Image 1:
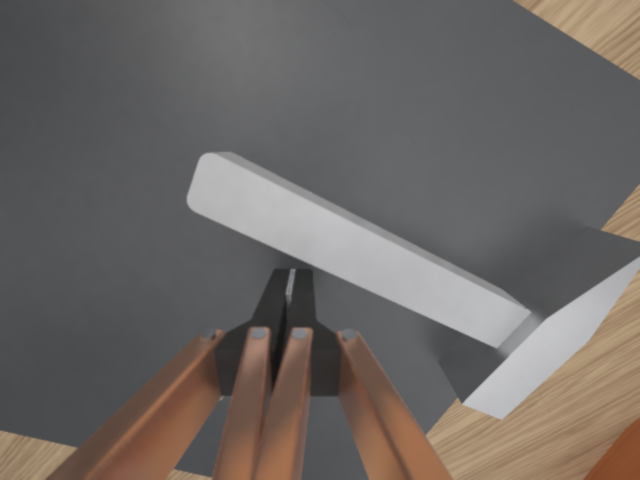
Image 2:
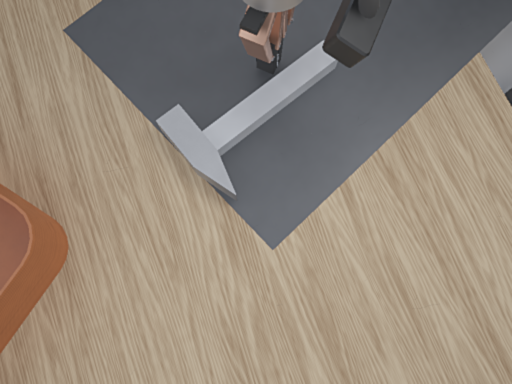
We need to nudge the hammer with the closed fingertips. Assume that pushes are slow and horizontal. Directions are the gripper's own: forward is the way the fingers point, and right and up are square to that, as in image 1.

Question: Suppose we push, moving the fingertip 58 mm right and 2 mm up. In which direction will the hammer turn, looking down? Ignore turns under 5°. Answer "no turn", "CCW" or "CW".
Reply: CW

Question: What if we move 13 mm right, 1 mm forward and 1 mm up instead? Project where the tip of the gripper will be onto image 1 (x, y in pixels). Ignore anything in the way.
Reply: (319, 283)
